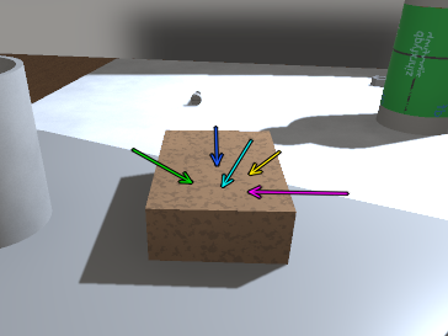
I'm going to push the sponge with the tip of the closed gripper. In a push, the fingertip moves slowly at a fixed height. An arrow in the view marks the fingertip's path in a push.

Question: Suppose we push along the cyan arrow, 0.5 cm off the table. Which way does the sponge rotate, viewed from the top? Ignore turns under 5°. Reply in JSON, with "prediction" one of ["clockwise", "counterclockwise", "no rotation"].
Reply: {"prediction": "no rotation"}
